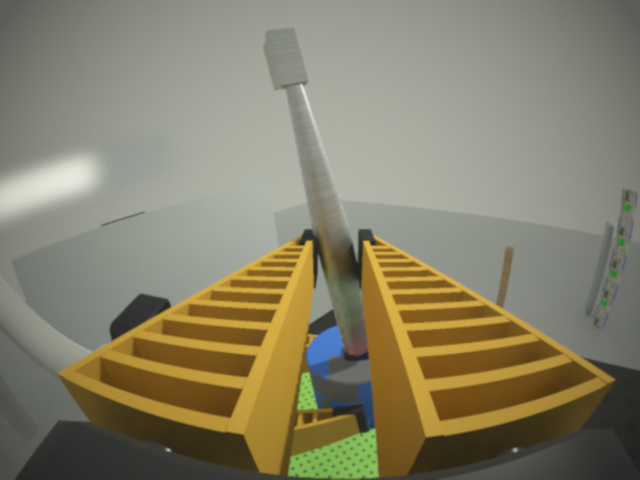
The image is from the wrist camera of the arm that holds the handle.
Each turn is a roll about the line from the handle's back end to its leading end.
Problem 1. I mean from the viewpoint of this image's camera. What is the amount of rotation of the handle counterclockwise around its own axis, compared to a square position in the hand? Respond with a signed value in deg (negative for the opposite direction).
27
